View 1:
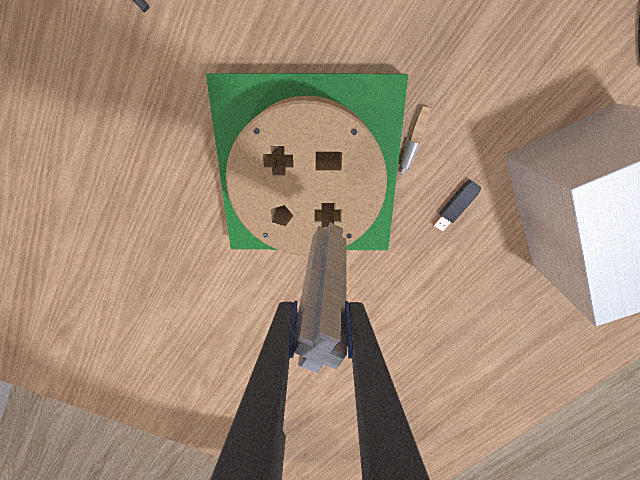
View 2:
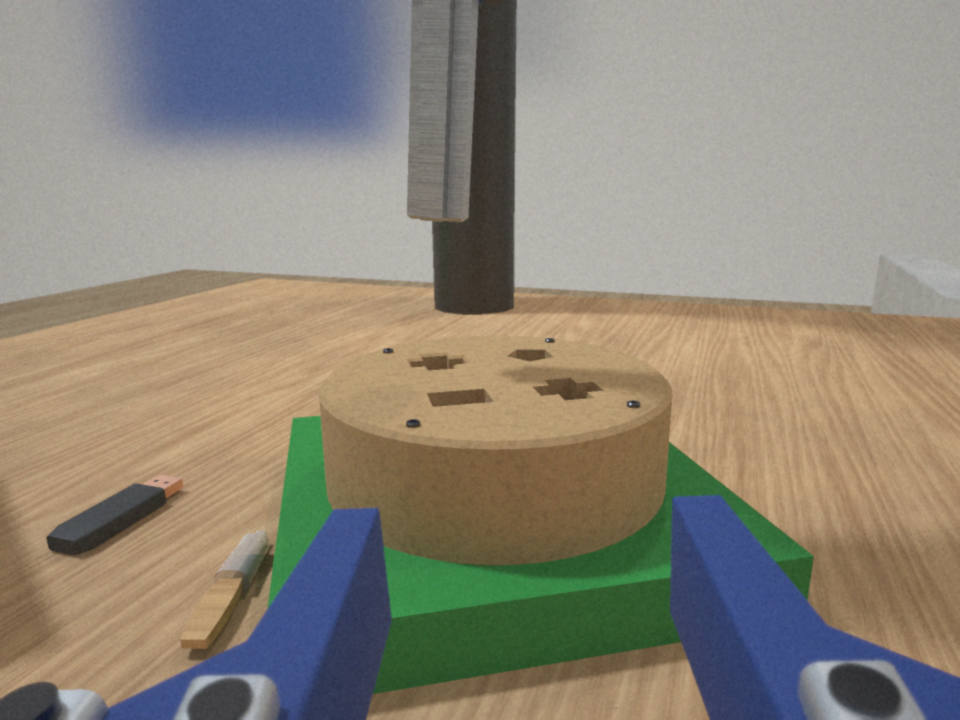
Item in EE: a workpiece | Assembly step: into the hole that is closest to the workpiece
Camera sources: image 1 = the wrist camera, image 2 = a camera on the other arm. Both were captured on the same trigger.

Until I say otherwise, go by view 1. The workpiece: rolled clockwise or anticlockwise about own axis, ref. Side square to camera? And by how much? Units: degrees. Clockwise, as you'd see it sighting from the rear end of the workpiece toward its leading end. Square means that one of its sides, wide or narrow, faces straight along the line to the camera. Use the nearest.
clockwise, 21°
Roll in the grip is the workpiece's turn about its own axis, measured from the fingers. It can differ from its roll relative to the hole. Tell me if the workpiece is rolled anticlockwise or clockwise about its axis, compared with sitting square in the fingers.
clockwise
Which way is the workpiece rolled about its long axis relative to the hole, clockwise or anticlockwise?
clockwise
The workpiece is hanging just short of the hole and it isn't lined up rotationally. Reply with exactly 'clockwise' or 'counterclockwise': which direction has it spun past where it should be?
clockwise
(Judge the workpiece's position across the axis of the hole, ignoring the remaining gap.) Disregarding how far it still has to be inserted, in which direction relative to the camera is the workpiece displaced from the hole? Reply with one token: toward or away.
toward
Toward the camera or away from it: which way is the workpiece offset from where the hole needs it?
Toward
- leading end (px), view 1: (329, 236)
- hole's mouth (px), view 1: (327, 216)
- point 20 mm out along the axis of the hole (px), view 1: (328, 227)
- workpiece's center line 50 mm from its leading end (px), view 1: (325, 281)
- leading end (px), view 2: (437, 219)
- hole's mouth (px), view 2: (438, 361)
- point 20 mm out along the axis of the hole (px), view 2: (436, 310)
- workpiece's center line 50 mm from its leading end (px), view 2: (443, 65)
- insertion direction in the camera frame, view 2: [0.01, 0.96, 0.28]
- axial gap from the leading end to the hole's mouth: 54 mm
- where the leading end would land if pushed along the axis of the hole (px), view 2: (441, 368)
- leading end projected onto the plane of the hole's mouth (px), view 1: (328, 204)
